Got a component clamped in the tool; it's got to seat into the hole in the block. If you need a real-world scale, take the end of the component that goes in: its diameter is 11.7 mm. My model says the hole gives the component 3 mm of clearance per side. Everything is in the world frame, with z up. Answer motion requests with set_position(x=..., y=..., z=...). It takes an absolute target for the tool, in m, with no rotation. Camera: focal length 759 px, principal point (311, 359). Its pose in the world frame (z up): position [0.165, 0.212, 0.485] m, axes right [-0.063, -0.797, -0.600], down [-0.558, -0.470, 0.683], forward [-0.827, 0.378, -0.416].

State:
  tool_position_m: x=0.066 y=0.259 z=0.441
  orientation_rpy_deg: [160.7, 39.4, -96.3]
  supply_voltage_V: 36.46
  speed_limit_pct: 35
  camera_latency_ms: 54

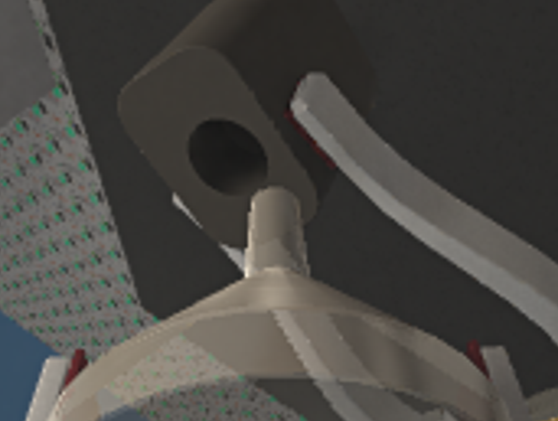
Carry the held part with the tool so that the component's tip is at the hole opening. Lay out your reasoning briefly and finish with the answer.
Now at x=0.066 y=0.259 z=0.441
Move by x=0.001 y=0.016 z=-0.005
x: 0.066 + 0.001 = 0.067
y: 0.259 + 0.016 = 0.275
z: 0.441 - 0.005 = 0.436
Final answer: set_position(x=0.067, y=0.275, z=0.436)
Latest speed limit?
35%
